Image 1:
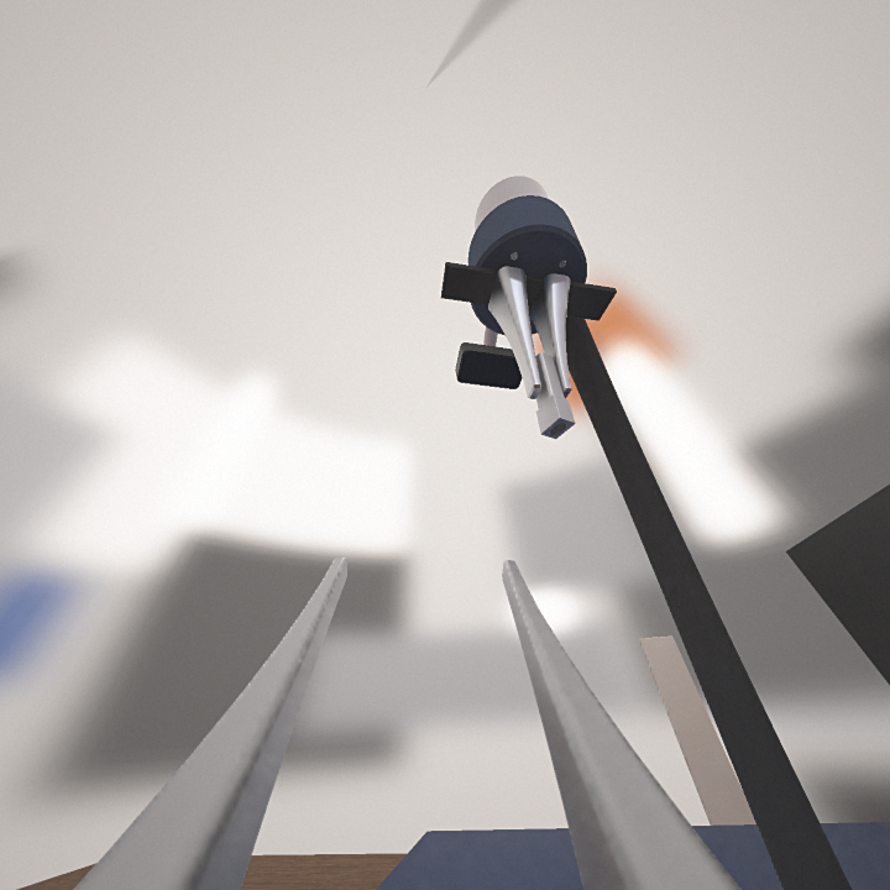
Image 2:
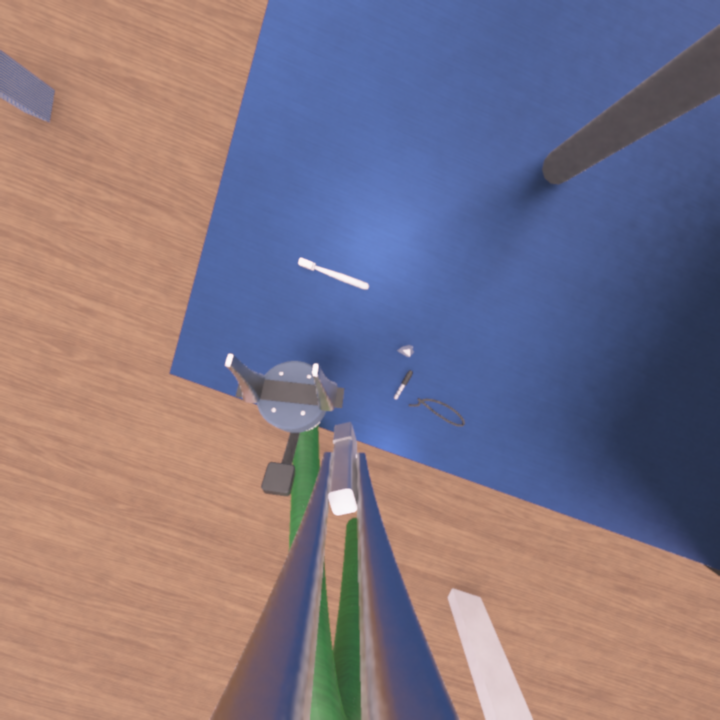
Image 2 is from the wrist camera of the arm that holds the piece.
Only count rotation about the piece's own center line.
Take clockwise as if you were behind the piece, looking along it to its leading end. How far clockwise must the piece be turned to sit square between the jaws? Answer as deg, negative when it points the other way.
16
